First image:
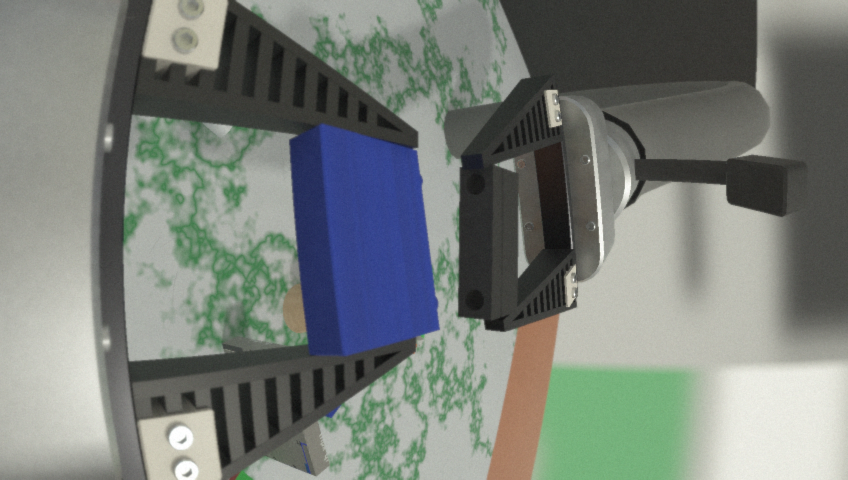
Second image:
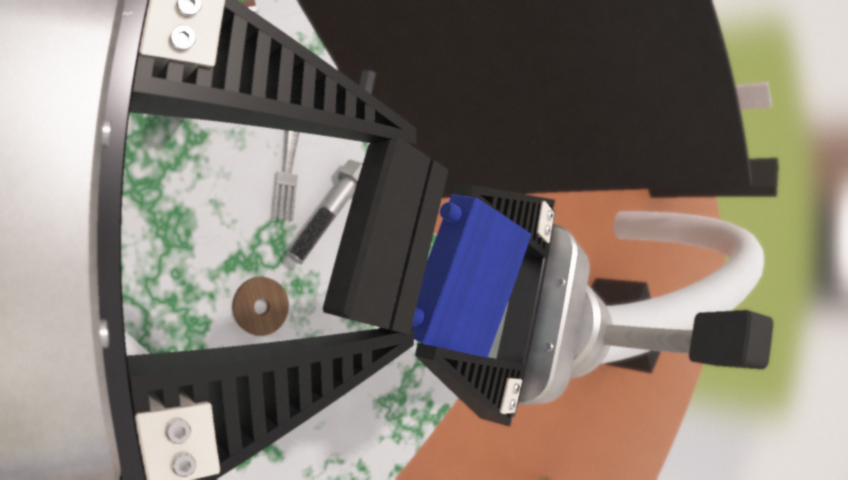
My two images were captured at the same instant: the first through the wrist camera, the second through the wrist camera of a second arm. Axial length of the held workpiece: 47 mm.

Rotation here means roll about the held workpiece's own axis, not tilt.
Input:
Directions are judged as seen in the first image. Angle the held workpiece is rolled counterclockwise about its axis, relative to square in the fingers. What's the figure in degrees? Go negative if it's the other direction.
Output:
9

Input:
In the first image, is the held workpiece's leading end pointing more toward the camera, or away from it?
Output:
away

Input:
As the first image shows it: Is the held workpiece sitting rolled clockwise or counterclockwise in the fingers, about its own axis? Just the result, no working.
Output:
counterclockwise

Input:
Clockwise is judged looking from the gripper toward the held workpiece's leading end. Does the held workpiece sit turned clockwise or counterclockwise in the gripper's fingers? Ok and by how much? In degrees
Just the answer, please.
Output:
9 degrees counterclockwise

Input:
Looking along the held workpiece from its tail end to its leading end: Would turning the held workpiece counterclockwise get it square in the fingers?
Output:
no
